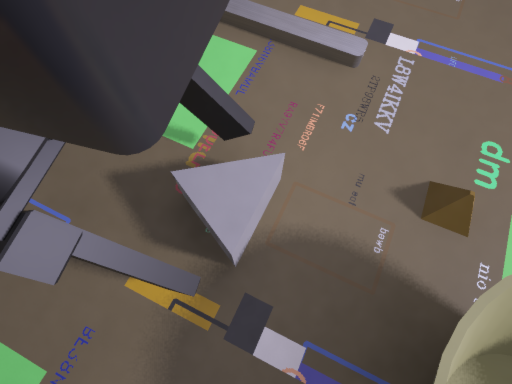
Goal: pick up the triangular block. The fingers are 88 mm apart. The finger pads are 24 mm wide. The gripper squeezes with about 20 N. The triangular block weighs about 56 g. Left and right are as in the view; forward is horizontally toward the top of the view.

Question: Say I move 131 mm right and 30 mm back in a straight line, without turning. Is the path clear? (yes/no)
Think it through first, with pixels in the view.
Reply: Path of the gripper's tip: [216, 200] to [454, 252]
Height above the table: 24 mm to 24 mm
After 118 mm, a finger hits the bowl at [444, 358].
Answer: no
